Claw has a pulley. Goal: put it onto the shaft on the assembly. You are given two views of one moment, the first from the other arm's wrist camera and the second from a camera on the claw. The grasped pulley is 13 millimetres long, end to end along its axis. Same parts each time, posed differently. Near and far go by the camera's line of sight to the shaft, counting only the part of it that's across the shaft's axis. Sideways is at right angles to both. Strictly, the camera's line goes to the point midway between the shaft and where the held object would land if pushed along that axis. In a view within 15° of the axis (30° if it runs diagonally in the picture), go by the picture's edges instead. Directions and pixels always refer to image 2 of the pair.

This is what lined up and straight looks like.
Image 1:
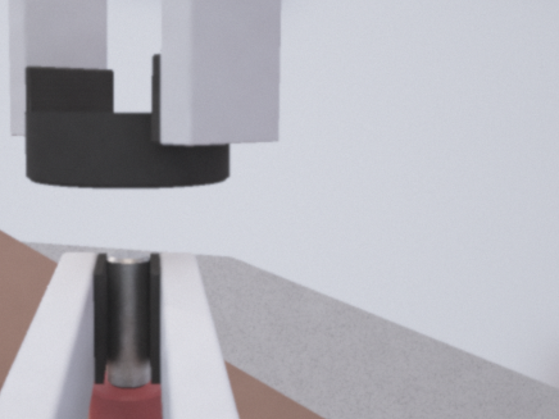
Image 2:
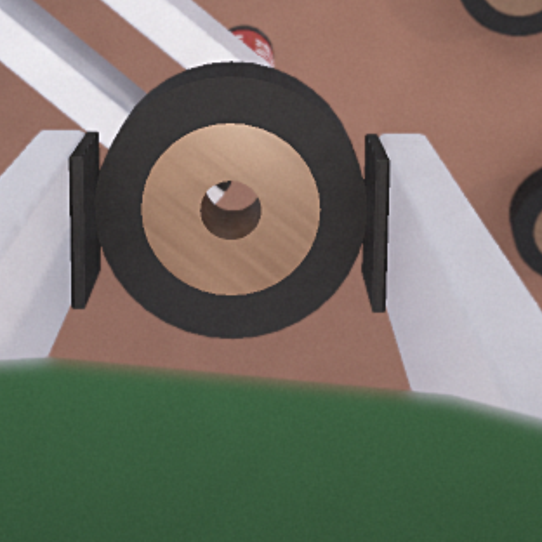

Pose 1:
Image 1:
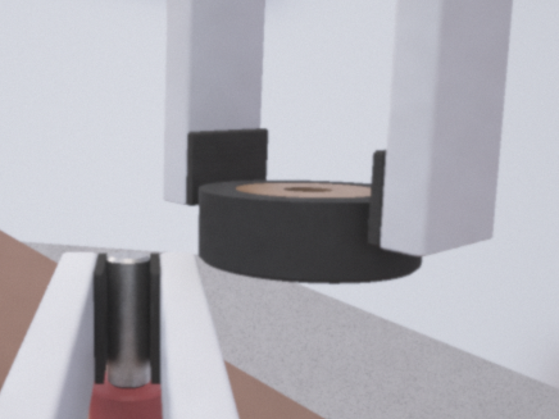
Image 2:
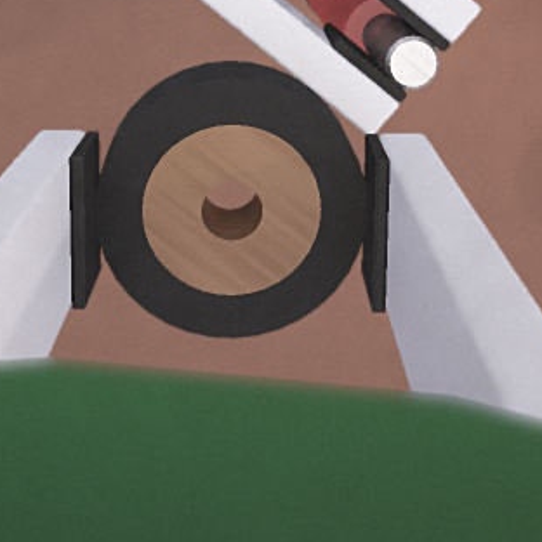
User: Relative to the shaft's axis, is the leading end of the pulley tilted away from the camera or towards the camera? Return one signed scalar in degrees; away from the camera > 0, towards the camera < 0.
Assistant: -1
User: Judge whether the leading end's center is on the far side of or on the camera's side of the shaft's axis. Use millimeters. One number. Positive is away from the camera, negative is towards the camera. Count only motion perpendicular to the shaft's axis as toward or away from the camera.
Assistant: 6.0

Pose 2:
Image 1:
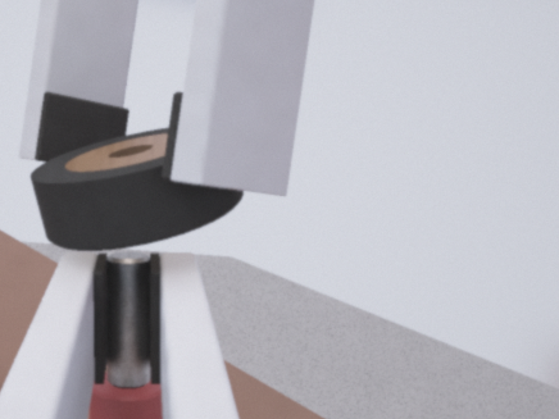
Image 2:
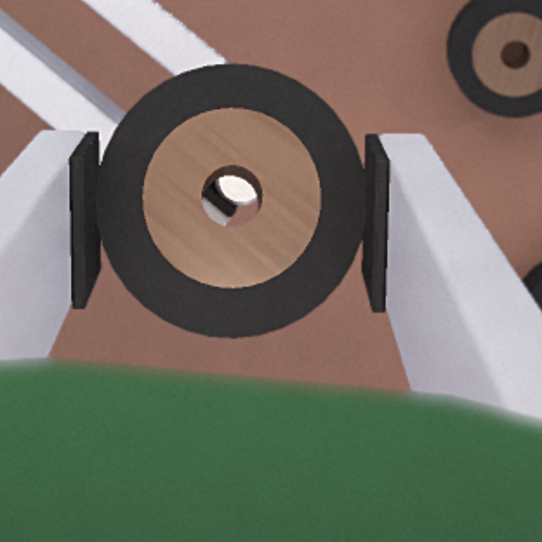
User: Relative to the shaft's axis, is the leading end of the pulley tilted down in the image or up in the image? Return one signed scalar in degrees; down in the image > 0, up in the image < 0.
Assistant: 15
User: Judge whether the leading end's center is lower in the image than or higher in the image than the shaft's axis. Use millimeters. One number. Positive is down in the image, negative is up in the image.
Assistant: 2.8
